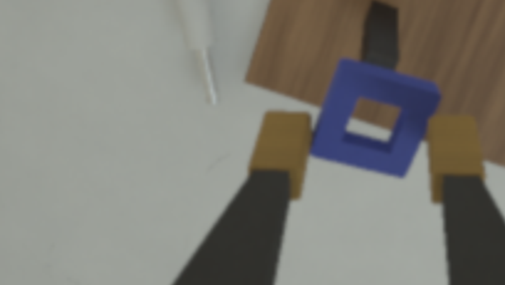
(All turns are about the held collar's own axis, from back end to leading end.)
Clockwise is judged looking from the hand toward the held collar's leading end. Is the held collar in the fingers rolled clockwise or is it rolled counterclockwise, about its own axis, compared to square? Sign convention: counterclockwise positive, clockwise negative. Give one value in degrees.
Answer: -19
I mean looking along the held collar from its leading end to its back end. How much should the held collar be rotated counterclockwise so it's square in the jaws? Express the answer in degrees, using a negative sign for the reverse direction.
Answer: -19
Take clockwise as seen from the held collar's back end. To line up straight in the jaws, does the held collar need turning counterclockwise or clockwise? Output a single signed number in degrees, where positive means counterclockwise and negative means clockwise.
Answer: 19
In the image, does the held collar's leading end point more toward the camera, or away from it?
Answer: Away
